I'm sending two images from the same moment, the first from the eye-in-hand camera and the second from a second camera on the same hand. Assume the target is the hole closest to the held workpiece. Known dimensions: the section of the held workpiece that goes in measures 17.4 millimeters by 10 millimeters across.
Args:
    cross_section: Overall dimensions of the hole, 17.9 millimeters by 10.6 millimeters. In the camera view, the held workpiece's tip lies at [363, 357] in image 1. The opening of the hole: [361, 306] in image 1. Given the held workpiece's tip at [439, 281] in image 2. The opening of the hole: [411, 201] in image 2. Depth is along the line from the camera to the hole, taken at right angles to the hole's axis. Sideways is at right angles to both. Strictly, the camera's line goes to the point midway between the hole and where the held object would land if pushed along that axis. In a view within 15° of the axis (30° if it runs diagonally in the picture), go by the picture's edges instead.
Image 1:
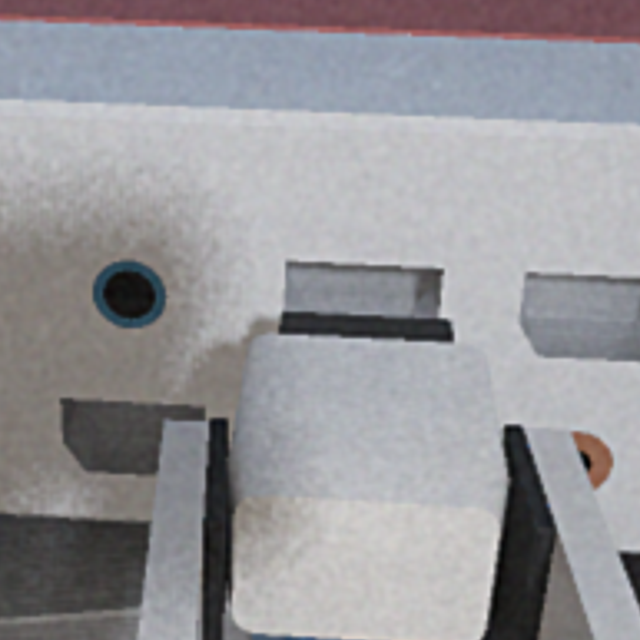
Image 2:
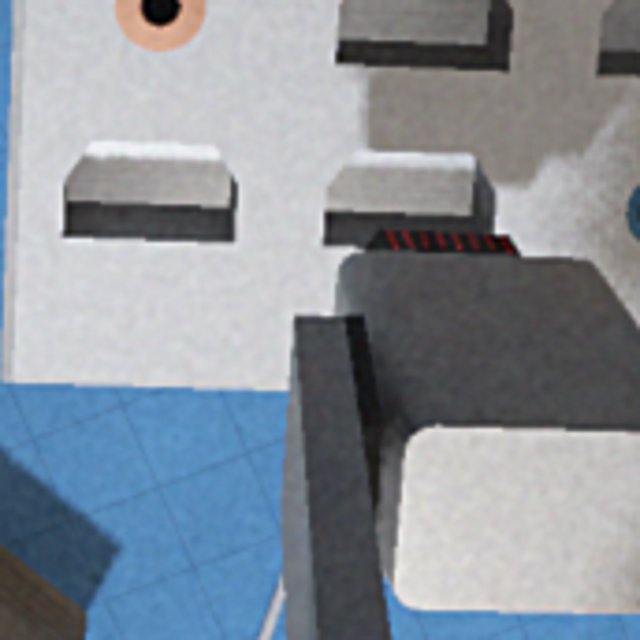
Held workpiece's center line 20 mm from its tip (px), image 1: [362, 456]
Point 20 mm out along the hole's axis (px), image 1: [360, 390]
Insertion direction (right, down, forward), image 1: [0.09, -0.52, 0.85]
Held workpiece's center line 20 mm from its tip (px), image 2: [488, 389]
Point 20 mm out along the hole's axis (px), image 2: [451, 283]
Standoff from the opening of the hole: 15.9 mm
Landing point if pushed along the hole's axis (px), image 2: [408, 217]
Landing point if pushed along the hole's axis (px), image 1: [363, 293]
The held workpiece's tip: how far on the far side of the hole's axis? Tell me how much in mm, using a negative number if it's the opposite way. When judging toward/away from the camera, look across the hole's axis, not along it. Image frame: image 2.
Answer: 1.4
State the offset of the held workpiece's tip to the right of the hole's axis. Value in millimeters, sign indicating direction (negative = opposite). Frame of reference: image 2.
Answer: -0.9
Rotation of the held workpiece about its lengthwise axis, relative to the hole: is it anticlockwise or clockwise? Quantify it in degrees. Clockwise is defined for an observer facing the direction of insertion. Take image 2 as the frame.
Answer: 0°
